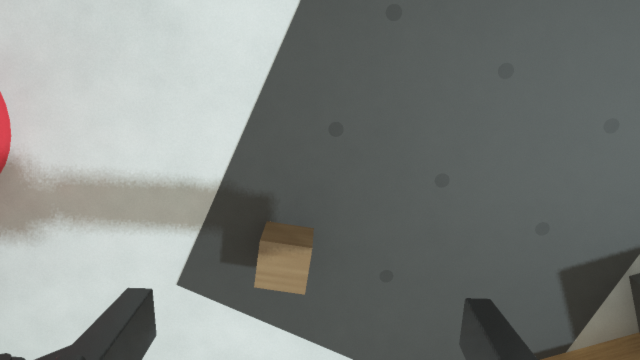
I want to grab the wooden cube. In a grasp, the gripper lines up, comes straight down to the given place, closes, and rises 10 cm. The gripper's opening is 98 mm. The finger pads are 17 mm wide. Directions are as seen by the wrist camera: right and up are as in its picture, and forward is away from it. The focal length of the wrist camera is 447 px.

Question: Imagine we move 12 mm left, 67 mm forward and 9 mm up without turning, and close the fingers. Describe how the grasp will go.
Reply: It's held firmly, and lifts cleanly.

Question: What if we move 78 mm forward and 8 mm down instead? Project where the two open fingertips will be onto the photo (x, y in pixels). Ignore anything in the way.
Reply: (212, 281) and (411, 287)

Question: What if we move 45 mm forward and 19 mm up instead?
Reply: (194, 236) and (427, 243)
